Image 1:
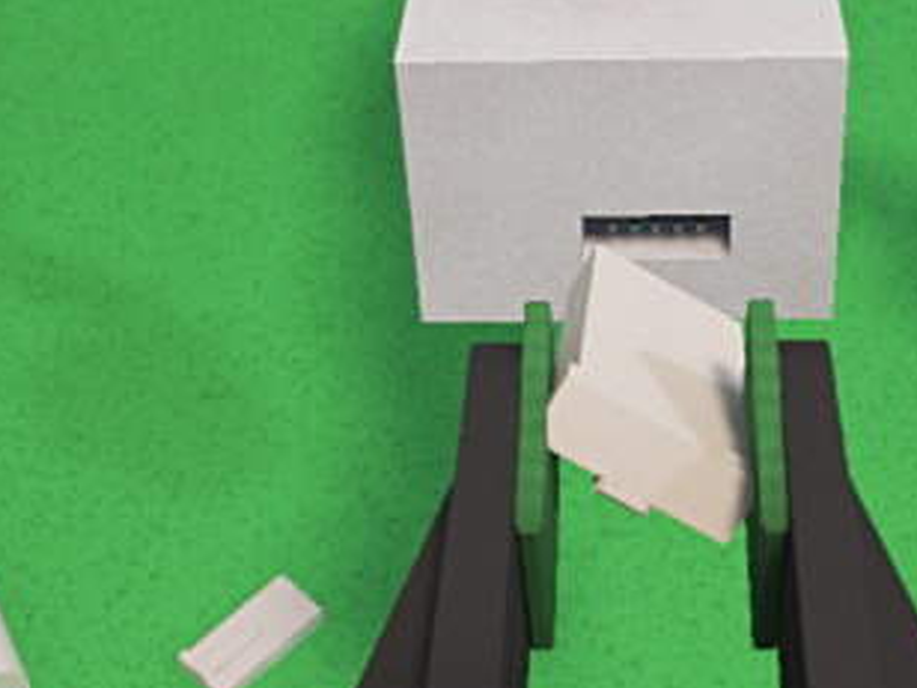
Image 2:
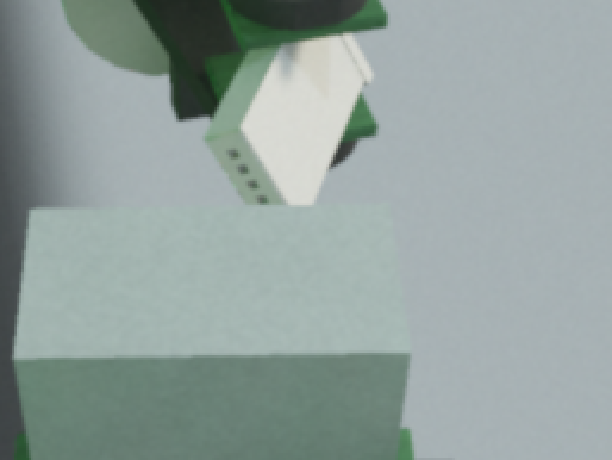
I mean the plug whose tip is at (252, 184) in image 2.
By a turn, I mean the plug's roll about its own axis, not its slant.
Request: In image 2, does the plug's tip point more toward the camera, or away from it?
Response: toward

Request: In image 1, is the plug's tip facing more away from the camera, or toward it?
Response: away

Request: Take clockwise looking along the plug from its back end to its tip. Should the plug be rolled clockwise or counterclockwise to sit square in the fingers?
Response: counterclockwise
